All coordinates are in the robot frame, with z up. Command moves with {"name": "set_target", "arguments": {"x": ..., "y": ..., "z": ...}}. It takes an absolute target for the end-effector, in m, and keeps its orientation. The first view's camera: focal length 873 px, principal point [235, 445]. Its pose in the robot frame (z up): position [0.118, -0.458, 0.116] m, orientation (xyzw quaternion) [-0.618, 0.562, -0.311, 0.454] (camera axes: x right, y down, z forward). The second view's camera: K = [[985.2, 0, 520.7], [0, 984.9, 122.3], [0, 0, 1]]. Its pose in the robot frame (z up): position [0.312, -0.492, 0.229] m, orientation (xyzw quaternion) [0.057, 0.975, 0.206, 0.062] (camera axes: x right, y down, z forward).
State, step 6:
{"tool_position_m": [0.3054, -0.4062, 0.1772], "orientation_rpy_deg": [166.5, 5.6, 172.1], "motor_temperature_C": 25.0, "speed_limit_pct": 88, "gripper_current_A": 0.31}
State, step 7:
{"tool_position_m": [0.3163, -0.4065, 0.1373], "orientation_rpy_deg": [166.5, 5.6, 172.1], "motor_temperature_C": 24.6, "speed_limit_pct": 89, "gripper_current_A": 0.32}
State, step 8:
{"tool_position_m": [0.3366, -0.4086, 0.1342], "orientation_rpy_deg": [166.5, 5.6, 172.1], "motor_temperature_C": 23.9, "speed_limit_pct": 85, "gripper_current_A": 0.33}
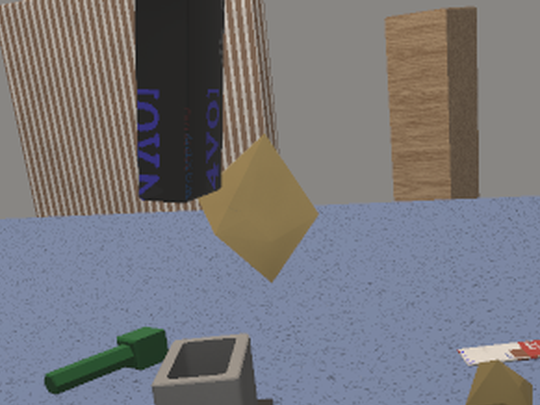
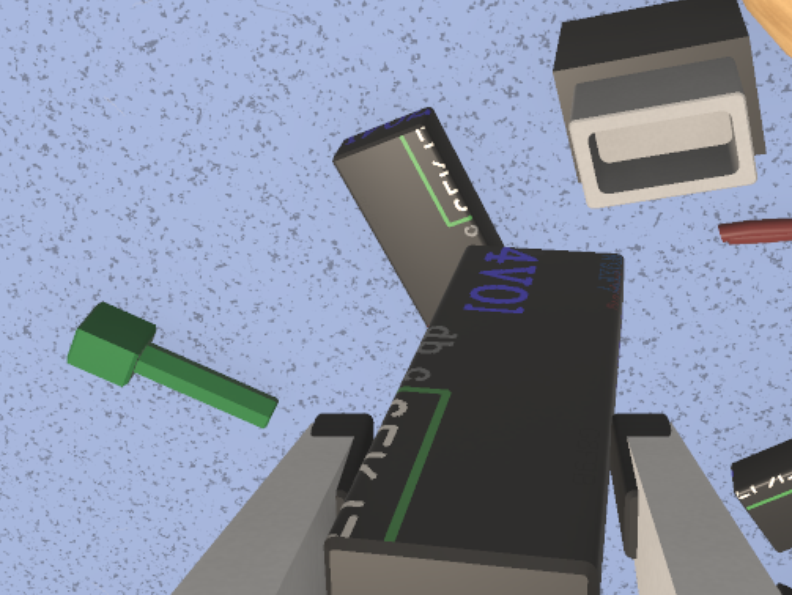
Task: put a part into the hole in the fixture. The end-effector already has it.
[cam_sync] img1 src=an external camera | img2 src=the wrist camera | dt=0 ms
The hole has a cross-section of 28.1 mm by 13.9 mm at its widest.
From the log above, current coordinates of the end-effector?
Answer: [0.3366, -0.4086, 0.1342]
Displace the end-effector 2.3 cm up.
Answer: {"name": "set_target", "arguments": {"x": 0.3366, "y": -0.4086, "z": 0.1572}}
